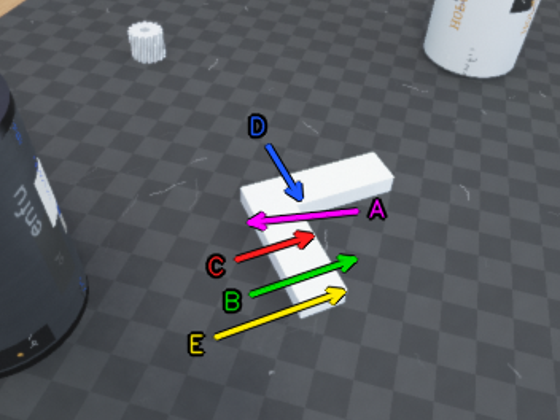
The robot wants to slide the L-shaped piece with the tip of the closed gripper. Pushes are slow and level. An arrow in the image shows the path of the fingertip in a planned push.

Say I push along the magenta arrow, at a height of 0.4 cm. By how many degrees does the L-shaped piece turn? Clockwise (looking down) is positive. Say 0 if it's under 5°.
0
